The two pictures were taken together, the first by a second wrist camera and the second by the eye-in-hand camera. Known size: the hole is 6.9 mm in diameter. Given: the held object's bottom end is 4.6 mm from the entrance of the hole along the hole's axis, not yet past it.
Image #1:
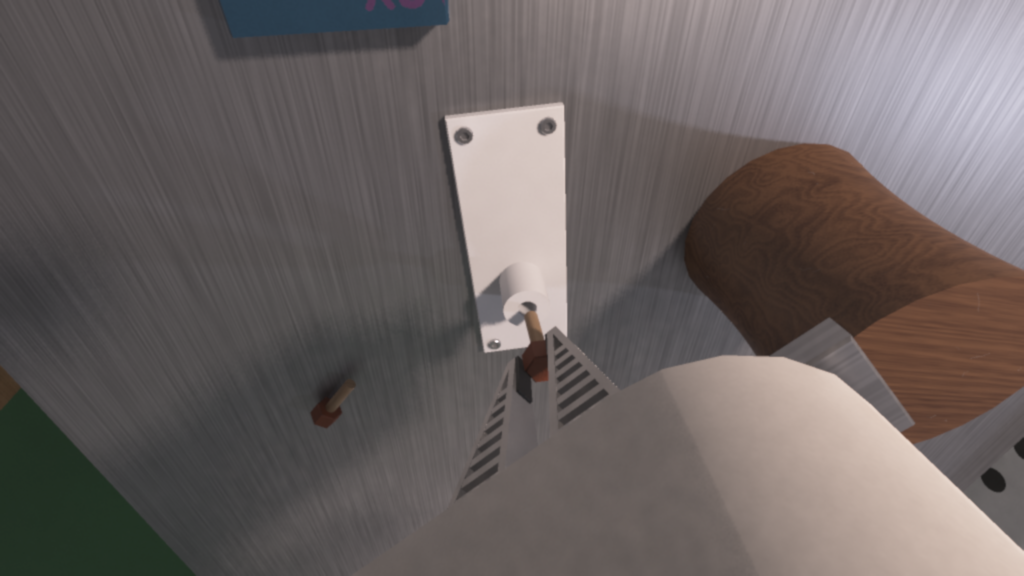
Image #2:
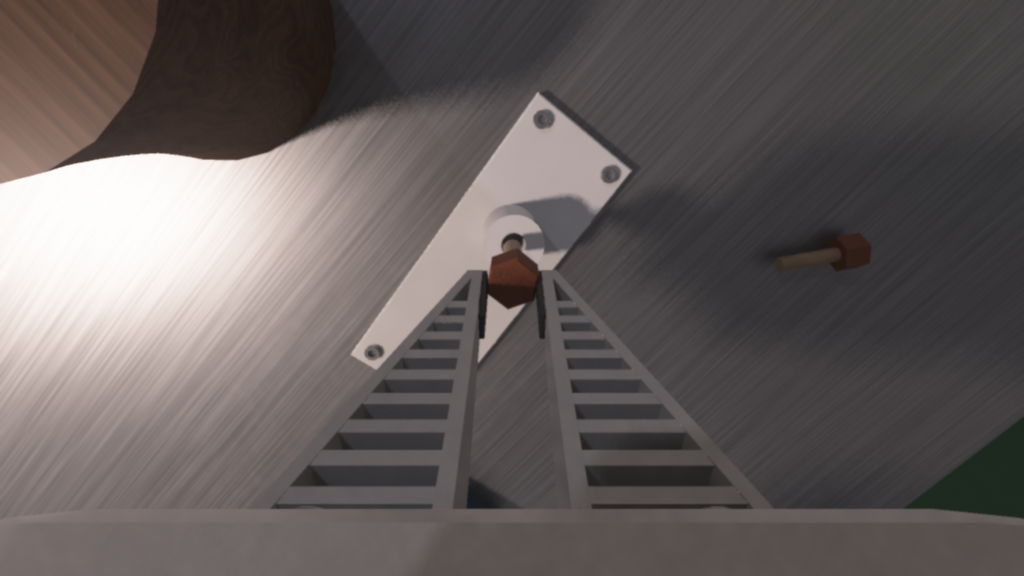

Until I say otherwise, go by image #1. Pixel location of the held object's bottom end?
(530, 316)

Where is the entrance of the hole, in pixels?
(527, 309)

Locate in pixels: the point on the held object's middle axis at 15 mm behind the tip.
(537, 342)

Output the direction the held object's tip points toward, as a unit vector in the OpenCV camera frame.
[-0.12, -0.54, 0.83]

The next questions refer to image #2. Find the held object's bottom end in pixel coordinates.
(512, 248)

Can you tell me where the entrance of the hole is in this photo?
(514, 245)

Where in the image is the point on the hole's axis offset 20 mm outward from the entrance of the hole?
(520, 264)

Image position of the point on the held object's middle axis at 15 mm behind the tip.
(512, 265)

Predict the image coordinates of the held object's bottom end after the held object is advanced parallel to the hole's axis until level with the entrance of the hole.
(511, 244)

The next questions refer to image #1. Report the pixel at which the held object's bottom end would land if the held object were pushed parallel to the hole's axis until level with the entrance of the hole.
(529, 308)

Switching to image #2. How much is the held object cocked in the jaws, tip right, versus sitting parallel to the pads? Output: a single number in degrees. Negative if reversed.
0.0

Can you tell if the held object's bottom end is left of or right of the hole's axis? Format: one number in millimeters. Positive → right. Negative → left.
-0.8

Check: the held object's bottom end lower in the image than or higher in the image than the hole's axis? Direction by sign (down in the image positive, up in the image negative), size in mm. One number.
-0.3

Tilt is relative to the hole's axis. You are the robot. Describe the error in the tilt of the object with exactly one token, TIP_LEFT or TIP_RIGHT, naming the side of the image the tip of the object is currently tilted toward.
TIP_RIGHT

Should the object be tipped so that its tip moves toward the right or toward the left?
Its tip should move toward the left.

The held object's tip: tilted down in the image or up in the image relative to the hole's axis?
up

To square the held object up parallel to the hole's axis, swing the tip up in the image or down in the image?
down
